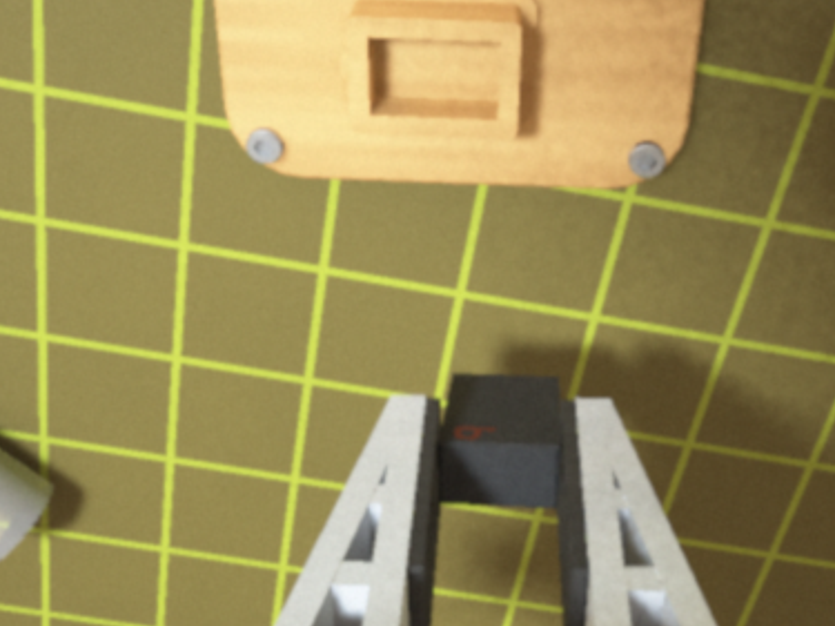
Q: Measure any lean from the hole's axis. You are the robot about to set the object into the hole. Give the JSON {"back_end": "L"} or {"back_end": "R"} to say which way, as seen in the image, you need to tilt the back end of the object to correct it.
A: {"back_end": "R"}
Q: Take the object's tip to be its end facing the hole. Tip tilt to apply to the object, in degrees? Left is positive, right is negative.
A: +2.7°
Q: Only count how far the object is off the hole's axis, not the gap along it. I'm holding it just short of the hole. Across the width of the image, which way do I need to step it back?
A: To the left.
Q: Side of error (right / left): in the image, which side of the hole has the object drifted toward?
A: Right
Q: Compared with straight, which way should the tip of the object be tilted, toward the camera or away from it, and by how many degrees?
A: Toward the camera, 13.1°
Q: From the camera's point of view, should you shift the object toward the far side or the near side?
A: The near side
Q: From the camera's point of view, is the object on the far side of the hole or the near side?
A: The far side
